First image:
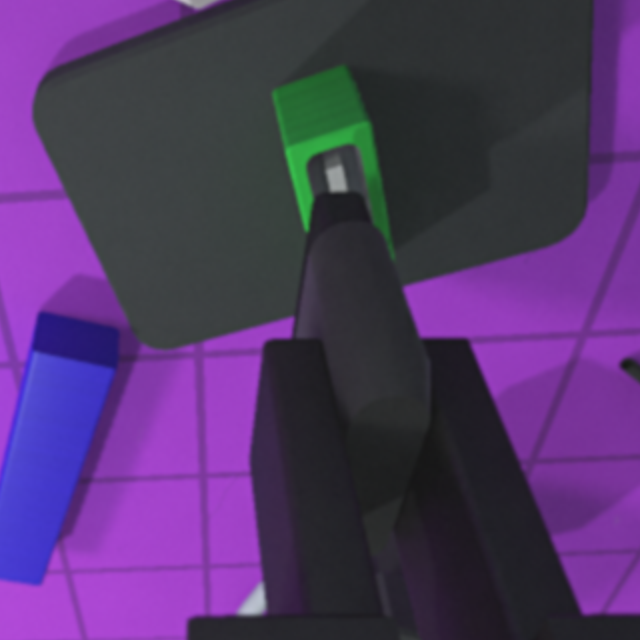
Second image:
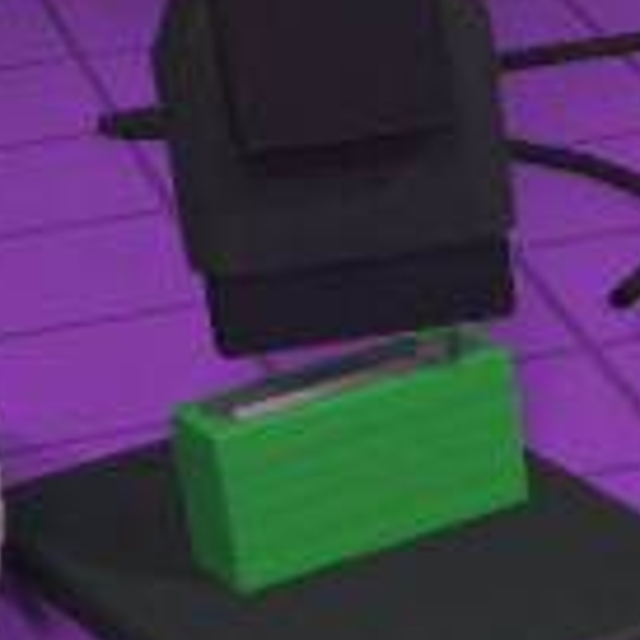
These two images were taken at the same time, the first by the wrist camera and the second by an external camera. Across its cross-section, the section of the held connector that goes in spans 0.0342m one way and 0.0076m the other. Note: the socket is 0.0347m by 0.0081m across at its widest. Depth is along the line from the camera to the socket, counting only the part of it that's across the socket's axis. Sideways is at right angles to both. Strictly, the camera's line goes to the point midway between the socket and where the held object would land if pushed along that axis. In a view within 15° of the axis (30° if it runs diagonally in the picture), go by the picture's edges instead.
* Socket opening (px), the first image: (350, 244)
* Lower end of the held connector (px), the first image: (322, 289)
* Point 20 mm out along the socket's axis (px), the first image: (374, 324)
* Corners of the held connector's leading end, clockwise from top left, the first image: (313, 190), (366, 190), (329, 370), (285, 371)
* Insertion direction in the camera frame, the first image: [0.01, -0.73, 0.68]
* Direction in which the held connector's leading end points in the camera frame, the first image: [0.01, -0.73, 0.68]
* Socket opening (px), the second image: (340, 375)
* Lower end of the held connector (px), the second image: (366, 327)
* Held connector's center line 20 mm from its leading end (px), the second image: (341, 159)
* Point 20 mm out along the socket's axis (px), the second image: (315, 211)
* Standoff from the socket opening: 7.4 mm
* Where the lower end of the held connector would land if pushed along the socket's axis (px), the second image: (375, 387)
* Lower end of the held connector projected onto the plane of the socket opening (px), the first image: (315, 262)

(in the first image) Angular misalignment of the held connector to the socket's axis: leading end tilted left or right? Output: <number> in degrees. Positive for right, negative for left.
0

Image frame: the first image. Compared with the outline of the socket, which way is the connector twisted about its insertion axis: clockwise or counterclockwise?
It's twisted clockwise.

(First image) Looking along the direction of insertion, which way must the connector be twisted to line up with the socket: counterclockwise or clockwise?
counterclockwise

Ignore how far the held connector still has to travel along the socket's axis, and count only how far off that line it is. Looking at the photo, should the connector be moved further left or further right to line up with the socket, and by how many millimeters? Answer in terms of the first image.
Further right, 5.9 mm

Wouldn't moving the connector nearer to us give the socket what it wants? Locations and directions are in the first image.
Yes

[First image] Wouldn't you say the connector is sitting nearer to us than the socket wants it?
No

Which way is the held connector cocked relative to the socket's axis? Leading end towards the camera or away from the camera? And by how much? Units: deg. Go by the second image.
0°
